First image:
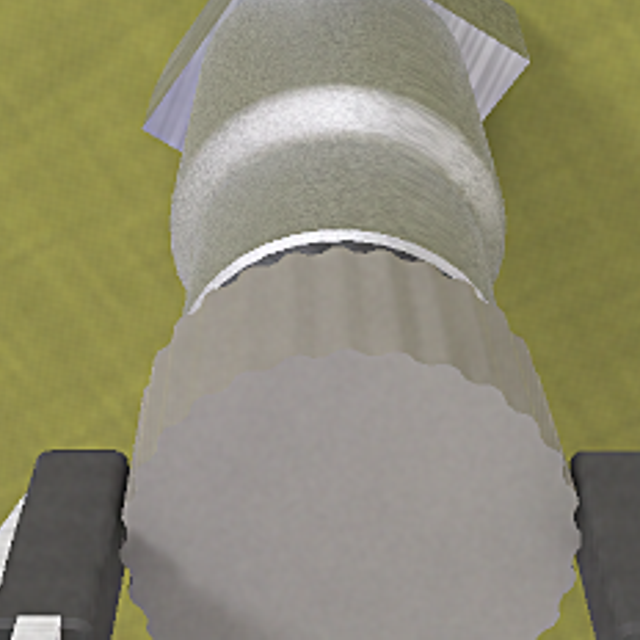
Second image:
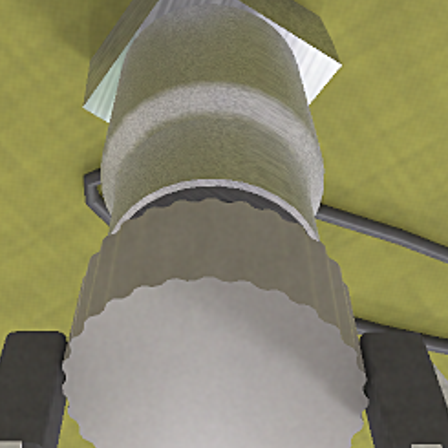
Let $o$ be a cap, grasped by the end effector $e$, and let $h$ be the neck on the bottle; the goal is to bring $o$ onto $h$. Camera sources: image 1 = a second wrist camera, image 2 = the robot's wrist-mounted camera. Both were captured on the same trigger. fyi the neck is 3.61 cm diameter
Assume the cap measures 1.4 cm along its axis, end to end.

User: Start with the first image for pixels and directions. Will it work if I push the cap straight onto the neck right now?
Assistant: Not yet. Swing the cap's rear end 2° away from the viewer, pivoting on its leading end. Then guide it straight on.
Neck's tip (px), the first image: (341,377)
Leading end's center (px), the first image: (342,424)
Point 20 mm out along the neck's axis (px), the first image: (346,554)
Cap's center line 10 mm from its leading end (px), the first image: (348,510)
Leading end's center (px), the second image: (213,307)
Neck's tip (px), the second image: (213,276)
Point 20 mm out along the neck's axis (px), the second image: (215,394)
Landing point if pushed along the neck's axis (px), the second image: (213,275)
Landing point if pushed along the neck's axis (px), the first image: (341,378)
